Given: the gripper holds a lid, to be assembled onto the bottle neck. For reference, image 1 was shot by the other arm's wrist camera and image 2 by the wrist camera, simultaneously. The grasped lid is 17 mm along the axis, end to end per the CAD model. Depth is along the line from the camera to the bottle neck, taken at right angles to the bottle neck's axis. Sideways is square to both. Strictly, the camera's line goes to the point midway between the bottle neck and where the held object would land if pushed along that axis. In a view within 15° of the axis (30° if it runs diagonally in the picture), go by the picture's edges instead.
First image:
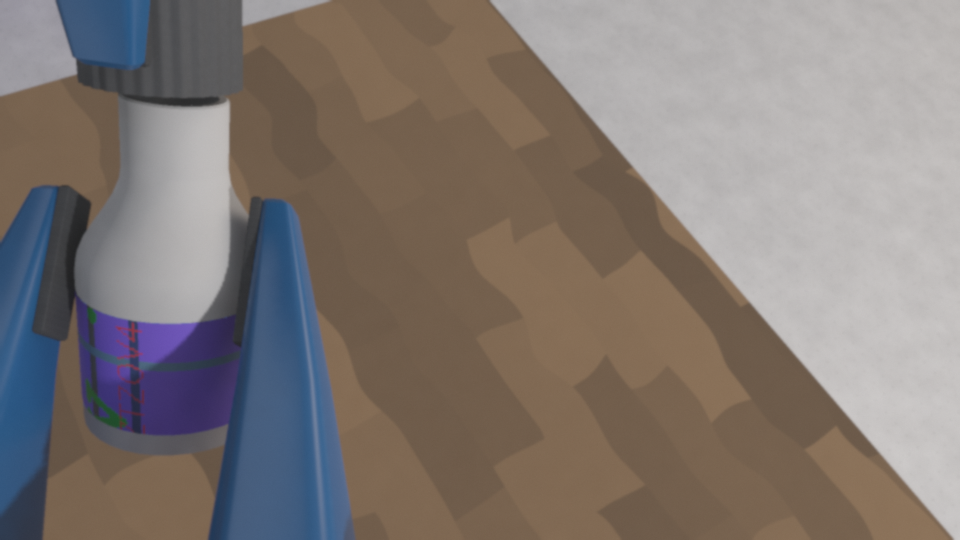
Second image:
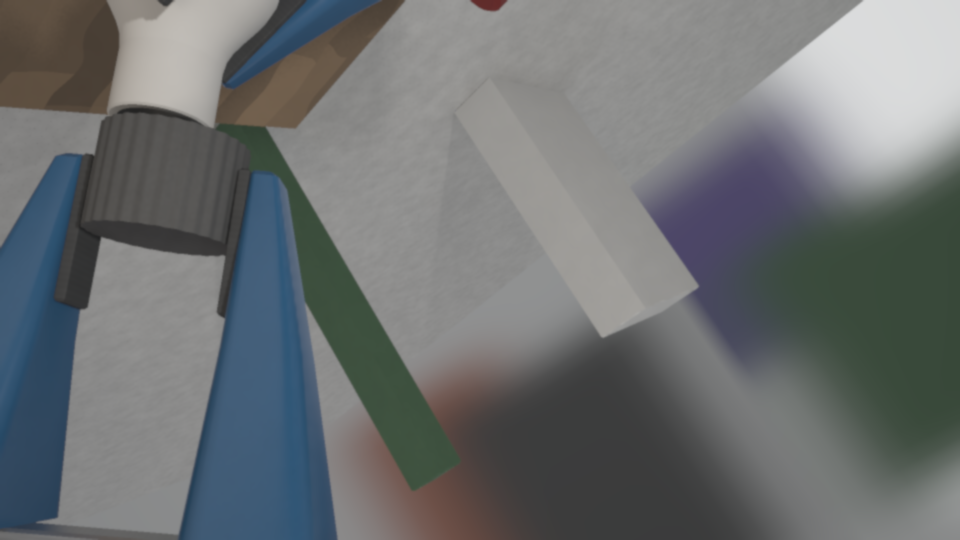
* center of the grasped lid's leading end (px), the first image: [163, 83]
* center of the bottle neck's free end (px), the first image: [175, 95]
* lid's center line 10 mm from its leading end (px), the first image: [160, 13]
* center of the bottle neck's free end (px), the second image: [160, 125]
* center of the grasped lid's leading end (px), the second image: [178, 140]
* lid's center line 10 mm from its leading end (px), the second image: [167, 199]
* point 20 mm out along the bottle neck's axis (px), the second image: [138, 243]
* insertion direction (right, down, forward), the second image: [0.08, -0.97, 0.21]
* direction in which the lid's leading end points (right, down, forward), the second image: [0.10, -0.98, 0.18]
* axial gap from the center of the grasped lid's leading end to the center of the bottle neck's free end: 2 mm
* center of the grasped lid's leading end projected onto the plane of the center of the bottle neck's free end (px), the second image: [180, 128]
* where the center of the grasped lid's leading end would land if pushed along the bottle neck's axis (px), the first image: [163, 98]
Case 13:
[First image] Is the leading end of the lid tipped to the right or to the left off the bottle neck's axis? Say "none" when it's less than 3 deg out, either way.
none
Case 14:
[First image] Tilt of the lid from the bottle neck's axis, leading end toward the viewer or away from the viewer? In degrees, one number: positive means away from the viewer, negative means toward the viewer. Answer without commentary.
-1.7
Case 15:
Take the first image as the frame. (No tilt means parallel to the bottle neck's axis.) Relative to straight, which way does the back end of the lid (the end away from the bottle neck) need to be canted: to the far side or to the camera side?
Camera side
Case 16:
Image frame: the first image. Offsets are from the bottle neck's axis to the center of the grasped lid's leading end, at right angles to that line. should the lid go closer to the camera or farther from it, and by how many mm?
farther from the camera, 3 mm
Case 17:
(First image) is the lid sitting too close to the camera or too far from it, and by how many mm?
too close to the camera, 3 mm
